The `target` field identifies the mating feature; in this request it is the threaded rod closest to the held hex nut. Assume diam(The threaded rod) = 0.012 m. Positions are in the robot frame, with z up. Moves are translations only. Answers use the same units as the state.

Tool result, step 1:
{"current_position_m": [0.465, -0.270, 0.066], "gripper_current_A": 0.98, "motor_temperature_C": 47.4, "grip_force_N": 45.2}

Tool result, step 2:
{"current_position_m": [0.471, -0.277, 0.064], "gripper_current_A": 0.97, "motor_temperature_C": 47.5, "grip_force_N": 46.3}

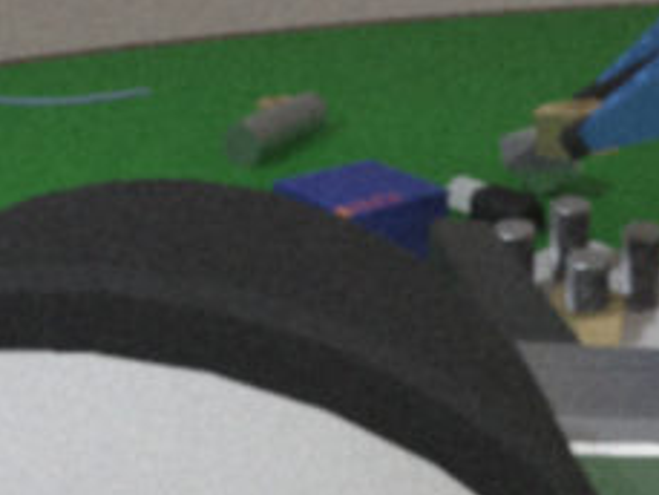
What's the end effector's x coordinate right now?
0.471
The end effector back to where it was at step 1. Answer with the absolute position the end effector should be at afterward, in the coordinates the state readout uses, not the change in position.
[0.465, -0.270, 0.066]
